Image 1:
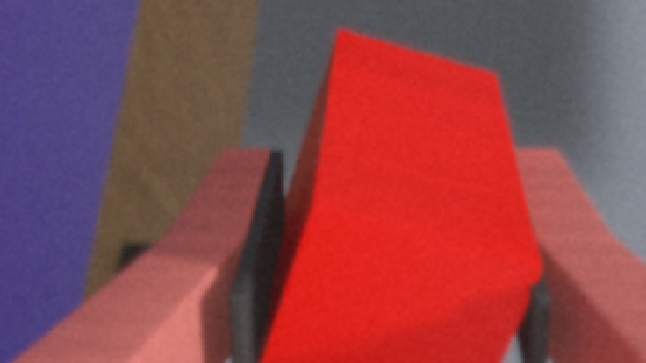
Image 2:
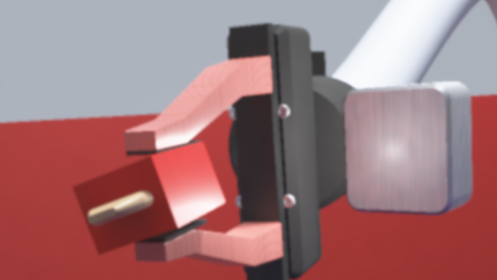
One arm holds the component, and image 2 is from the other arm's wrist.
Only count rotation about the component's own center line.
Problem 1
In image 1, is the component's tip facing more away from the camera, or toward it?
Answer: Away
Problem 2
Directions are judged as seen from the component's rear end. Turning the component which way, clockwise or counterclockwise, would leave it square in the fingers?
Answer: Counterclockwise
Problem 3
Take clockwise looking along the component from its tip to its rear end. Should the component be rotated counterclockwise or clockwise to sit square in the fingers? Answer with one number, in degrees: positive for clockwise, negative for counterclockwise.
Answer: 17
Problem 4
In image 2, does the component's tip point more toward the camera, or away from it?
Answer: Toward
